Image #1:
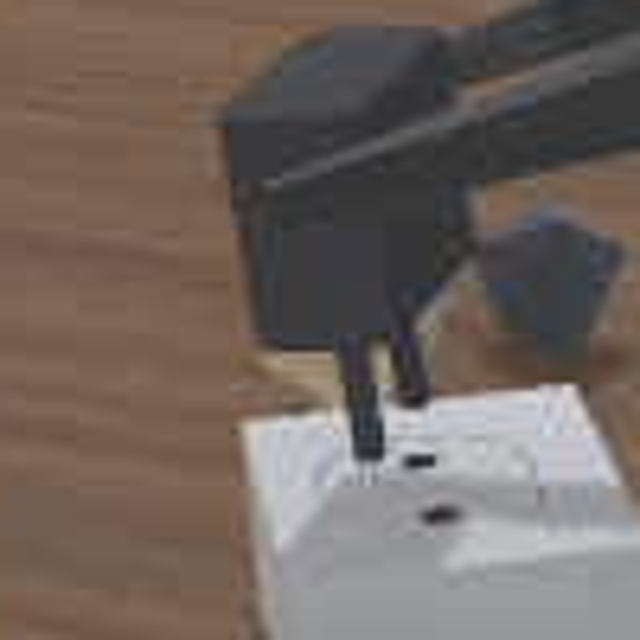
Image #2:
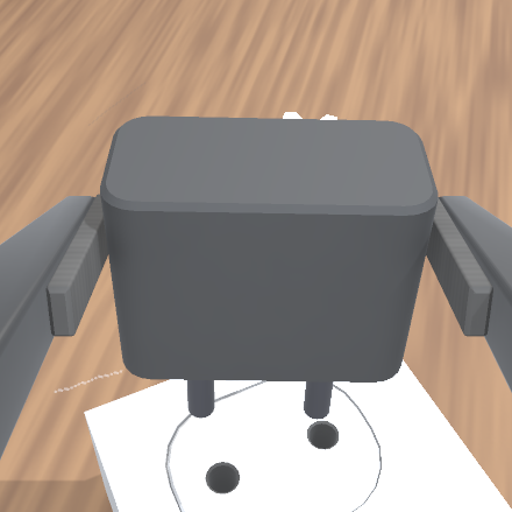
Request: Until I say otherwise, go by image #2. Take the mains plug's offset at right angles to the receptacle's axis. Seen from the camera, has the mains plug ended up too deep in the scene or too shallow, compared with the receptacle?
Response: Too deep

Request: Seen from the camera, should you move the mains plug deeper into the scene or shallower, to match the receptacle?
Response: Shallower

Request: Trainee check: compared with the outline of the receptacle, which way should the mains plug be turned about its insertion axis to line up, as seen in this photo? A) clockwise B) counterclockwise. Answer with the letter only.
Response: B

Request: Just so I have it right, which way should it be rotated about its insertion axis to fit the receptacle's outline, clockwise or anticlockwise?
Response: Anticlockwise

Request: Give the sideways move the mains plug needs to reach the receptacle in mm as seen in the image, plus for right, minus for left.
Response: +2.8 mm

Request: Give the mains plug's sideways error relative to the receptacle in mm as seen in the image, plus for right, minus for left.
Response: -2.8 mm

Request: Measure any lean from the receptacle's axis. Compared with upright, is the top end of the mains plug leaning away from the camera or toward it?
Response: away
